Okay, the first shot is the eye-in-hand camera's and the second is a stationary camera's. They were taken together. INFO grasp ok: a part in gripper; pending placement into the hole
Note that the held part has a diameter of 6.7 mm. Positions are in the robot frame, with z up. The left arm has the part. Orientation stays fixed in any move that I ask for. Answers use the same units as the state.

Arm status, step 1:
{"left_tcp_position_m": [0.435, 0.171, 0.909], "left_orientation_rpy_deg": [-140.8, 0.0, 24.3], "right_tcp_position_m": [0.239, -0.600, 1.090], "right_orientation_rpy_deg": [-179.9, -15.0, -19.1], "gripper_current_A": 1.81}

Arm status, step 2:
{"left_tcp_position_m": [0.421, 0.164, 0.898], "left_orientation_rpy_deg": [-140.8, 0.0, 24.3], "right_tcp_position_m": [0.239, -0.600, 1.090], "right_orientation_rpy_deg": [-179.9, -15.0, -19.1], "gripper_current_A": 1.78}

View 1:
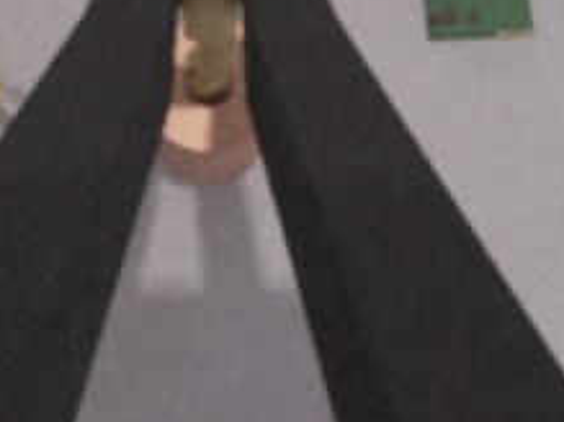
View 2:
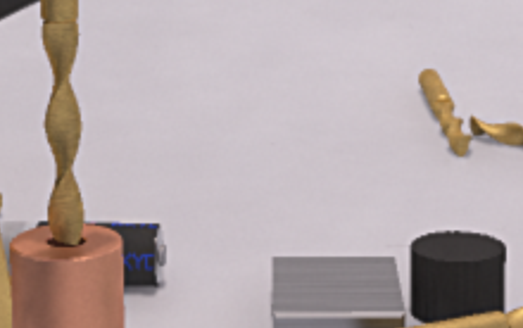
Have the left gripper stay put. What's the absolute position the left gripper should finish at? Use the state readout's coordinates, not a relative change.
[0.421, 0.164, 0.898]
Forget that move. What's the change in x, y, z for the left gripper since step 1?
[-0.014, -0.007, -0.011]
